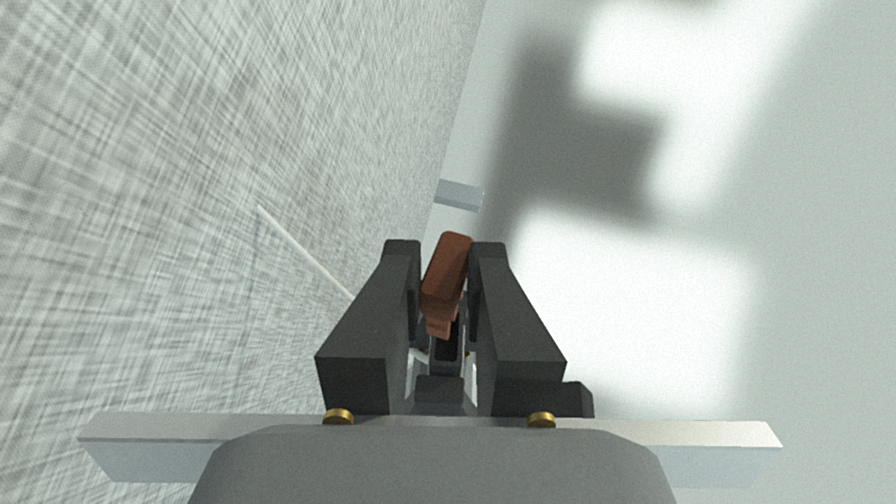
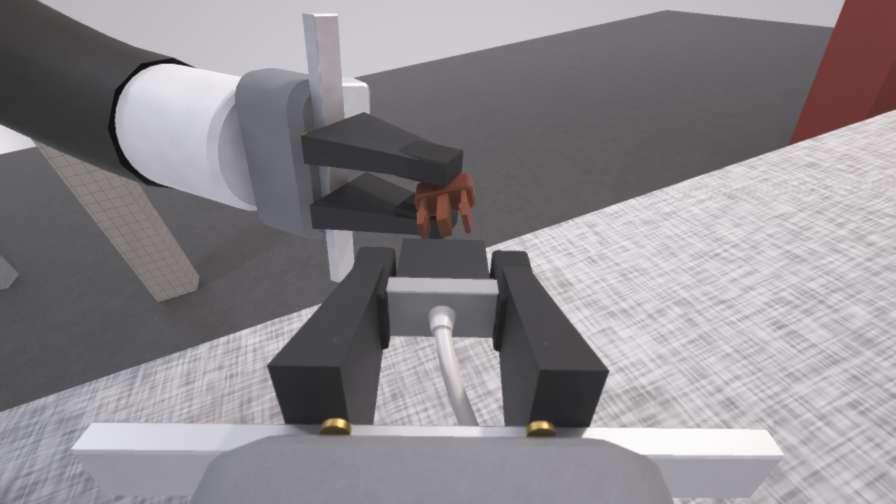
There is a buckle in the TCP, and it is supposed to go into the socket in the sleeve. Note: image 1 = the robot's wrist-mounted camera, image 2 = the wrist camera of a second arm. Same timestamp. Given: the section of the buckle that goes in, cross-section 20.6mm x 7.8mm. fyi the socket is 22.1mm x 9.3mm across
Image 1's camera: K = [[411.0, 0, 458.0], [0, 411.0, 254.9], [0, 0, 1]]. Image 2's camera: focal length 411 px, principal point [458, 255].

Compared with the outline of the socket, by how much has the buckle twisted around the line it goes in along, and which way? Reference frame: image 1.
Clockwise, 15°.

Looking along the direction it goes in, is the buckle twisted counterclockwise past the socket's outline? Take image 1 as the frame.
No.

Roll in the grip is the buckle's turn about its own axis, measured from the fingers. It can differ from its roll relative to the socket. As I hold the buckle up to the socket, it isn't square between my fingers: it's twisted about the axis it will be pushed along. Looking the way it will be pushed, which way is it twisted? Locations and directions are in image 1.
Clockwise

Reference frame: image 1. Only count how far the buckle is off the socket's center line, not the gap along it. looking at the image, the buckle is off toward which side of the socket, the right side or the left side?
the left side
